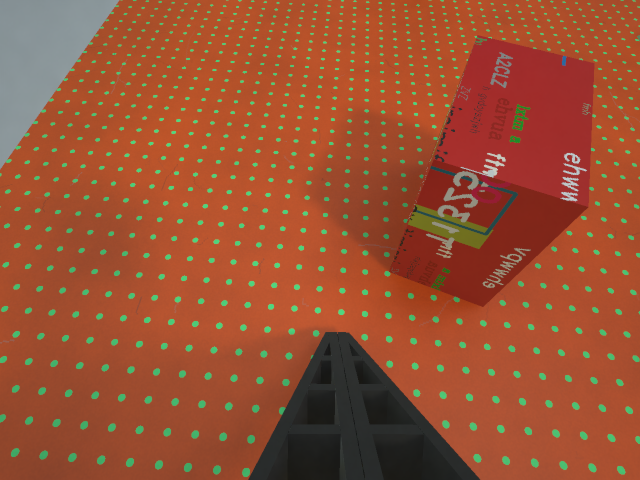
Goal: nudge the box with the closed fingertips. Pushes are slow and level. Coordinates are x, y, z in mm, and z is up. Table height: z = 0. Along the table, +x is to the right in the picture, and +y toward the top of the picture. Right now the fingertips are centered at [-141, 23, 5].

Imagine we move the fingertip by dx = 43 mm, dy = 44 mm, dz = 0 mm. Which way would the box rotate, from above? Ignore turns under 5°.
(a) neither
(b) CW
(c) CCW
a

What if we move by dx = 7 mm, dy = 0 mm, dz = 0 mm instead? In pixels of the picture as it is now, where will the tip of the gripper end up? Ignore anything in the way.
[354, 343]
